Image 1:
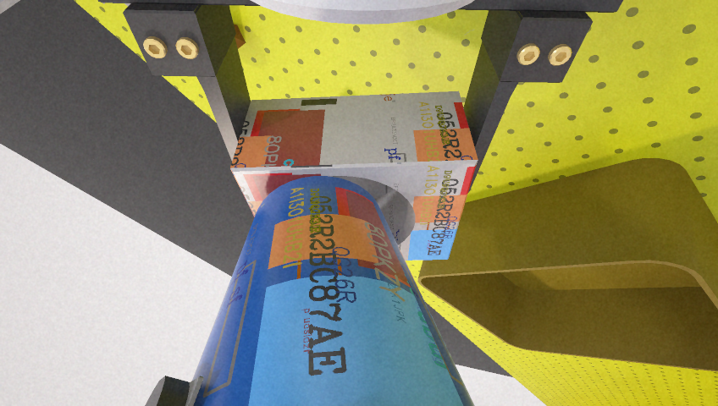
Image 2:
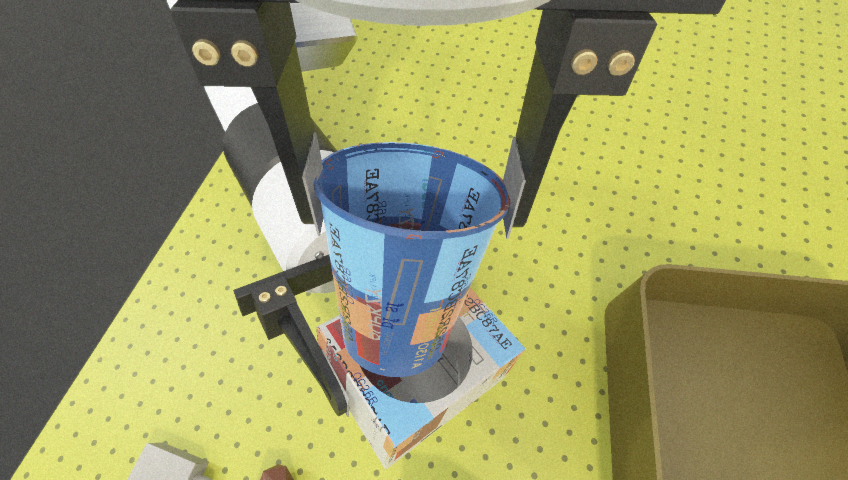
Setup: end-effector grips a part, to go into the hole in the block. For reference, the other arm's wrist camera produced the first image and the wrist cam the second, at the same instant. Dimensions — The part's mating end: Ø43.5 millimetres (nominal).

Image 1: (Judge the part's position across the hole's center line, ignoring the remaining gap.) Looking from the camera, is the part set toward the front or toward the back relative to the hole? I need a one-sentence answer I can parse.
It is set toward the front.

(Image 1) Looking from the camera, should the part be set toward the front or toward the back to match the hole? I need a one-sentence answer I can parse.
It should be set toward the back.

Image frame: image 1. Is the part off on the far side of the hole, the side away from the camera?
No

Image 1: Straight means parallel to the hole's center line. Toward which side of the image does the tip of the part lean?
Left

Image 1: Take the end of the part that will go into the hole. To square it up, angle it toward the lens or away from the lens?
Toward the lens

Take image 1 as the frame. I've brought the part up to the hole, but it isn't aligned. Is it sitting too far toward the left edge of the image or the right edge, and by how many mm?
The left edge, 8 mm

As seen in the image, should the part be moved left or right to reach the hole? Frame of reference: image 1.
Right

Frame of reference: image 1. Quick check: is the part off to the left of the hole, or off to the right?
It's off to the left.
